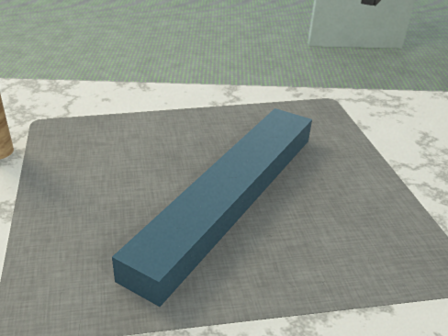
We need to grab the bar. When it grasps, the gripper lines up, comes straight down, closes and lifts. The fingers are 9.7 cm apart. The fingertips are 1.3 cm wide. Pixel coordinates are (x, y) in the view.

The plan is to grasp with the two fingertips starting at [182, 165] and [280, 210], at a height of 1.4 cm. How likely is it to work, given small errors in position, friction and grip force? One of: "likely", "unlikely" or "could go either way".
likely
